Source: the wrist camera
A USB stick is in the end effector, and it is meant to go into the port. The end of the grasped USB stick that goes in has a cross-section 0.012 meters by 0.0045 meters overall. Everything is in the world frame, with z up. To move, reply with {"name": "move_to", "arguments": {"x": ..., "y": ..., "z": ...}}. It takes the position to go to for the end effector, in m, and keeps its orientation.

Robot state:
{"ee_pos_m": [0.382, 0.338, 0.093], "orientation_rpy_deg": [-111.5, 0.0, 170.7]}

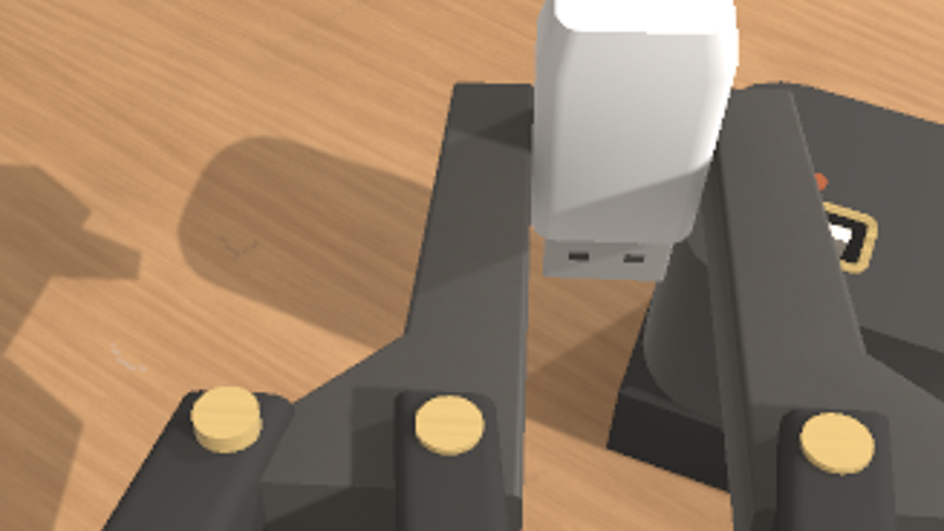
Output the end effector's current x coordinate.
0.382 m
